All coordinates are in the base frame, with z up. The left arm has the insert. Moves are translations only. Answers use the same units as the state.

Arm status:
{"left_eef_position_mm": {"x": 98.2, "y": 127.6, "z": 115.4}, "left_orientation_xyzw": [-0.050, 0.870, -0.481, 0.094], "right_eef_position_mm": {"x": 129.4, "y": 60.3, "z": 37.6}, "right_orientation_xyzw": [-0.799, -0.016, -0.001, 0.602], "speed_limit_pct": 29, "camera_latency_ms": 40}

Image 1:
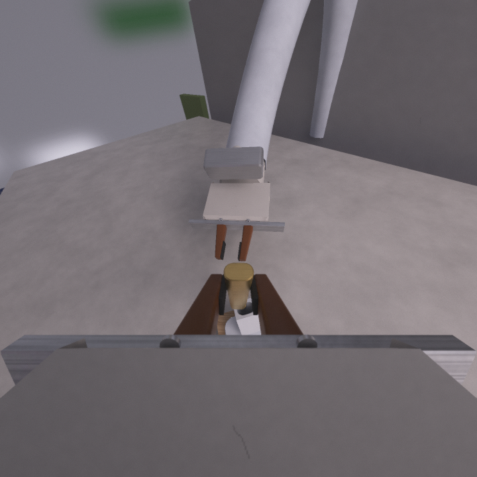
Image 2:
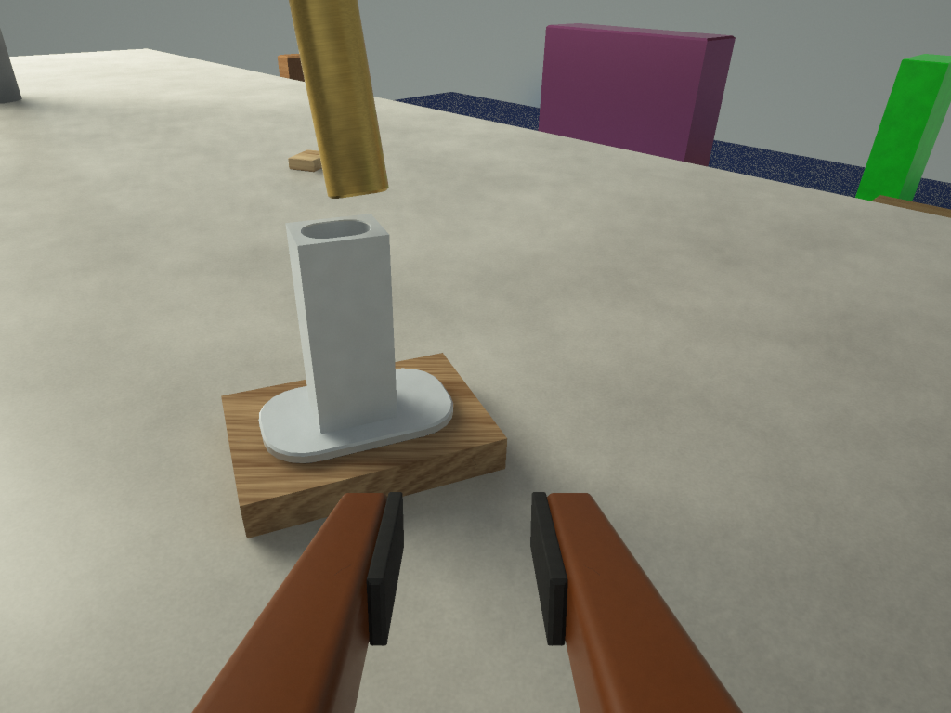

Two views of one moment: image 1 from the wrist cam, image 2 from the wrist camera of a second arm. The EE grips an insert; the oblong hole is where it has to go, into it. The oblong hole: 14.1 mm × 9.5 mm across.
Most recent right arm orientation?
[-0.799, -0.016, -0.001, 0.602]

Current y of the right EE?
60.3 mm

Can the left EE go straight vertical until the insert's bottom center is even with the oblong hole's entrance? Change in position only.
{"x": 0.0, "y": 0.0, "z": -7.2}

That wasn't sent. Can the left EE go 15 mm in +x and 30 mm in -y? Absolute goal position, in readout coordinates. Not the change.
{"x": 113.2, "y": 97.6, "z": 115.4}
